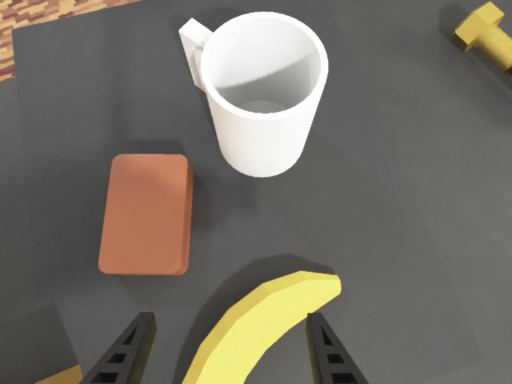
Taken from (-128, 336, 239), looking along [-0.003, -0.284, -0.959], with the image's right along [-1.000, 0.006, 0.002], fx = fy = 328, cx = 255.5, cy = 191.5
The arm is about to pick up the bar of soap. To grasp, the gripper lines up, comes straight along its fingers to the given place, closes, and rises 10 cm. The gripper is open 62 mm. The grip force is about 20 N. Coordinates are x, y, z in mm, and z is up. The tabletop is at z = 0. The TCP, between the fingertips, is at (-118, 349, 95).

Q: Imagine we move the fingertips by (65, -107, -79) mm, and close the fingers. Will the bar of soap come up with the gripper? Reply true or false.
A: true
